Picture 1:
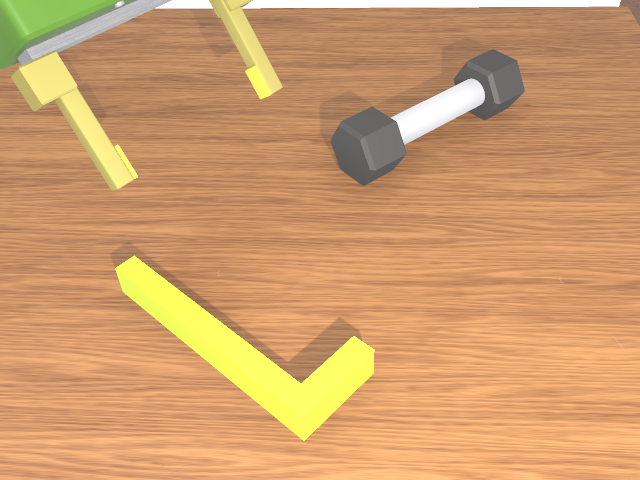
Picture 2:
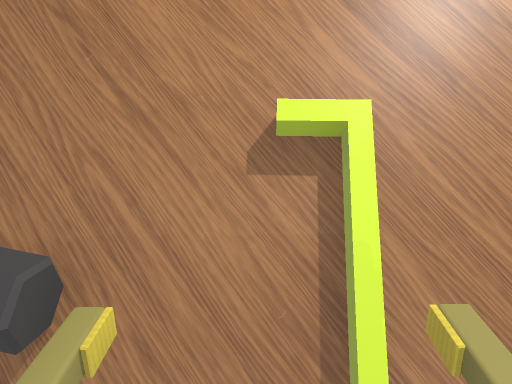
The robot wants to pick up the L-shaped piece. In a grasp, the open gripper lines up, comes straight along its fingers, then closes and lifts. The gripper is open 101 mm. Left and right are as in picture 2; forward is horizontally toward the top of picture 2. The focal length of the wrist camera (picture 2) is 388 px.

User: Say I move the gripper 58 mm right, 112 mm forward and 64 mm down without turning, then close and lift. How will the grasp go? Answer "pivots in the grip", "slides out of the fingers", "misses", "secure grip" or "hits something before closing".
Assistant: misses
